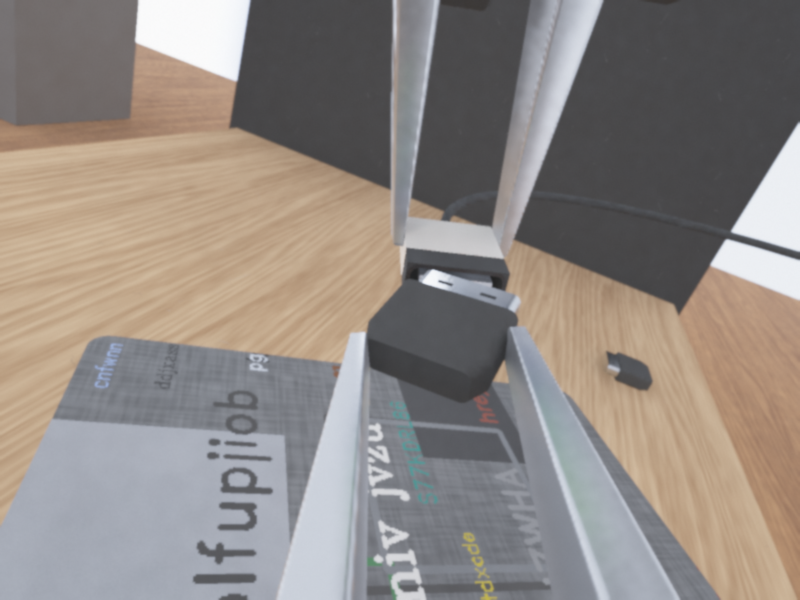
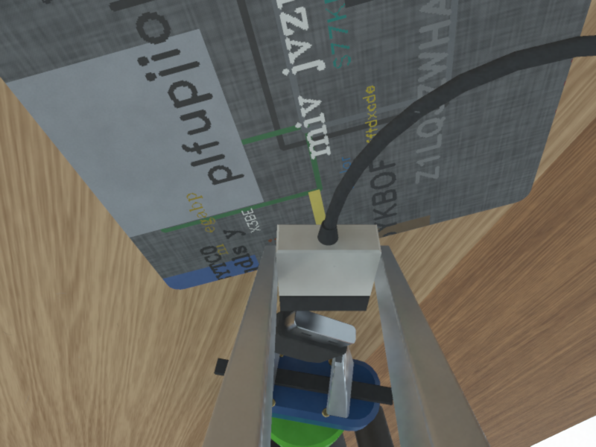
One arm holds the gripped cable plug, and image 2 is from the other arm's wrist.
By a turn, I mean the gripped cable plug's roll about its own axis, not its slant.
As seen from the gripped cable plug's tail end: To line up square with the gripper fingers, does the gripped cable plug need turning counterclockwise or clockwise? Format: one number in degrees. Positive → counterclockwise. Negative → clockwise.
3

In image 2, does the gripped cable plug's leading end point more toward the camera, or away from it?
Toward
